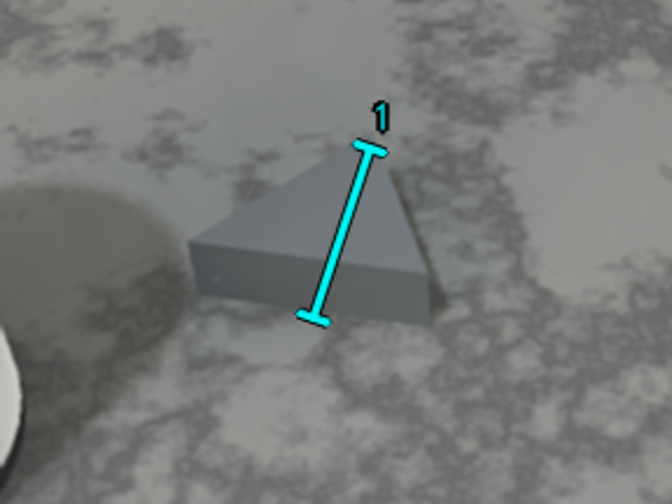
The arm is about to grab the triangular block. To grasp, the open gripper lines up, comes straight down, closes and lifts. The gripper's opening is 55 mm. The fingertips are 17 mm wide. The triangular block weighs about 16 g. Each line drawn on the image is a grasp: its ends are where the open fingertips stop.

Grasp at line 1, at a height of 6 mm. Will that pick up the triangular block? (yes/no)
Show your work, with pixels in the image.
Open fingertips: (313, 317) and (370, 148)
Way in: clear.
The fingers overlap it by 10 mm from their tips.
Width at the pads: 42 mm
Once gripped, the pads press on it head-on.
Weight: about 16 g
Center of mass: (332, 239), 6 mm horizontally from the middle of where it's gripped
The pads can hold that.
Answer: yes
